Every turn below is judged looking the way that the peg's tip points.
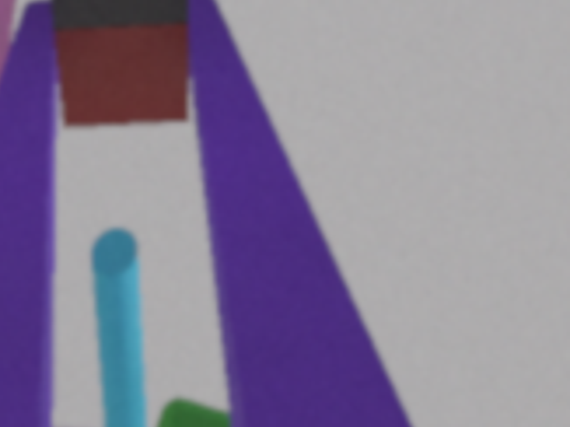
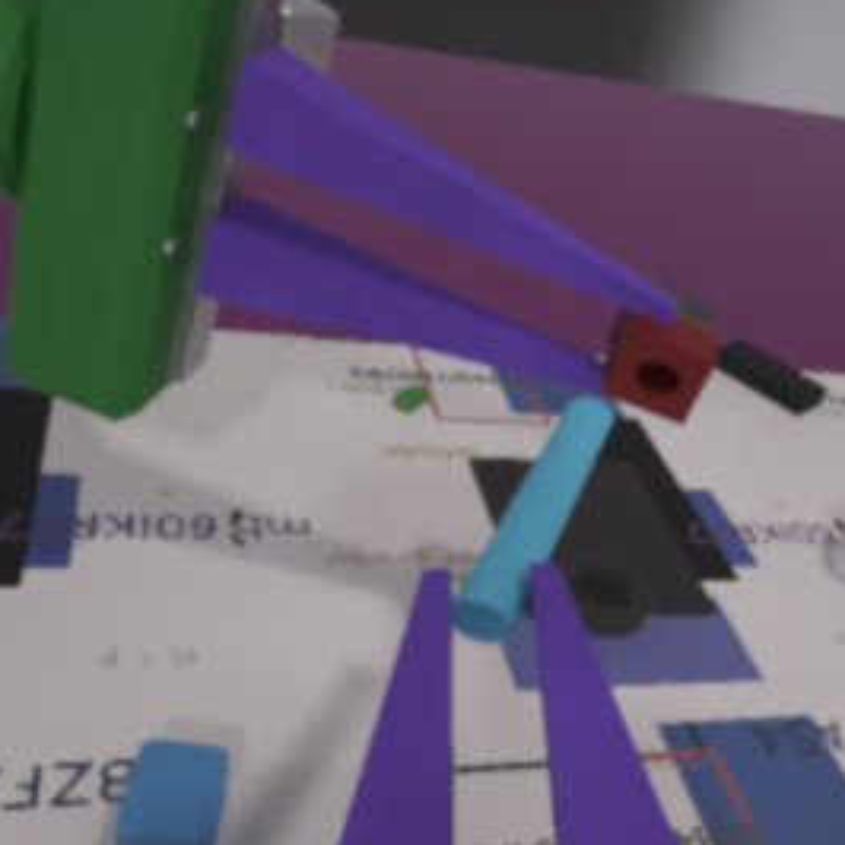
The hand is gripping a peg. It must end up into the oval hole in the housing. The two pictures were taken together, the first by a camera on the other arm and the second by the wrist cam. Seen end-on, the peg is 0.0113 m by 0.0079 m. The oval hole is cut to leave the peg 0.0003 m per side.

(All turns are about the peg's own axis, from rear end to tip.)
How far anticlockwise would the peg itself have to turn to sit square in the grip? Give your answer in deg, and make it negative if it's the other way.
13
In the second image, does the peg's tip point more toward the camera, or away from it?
Away
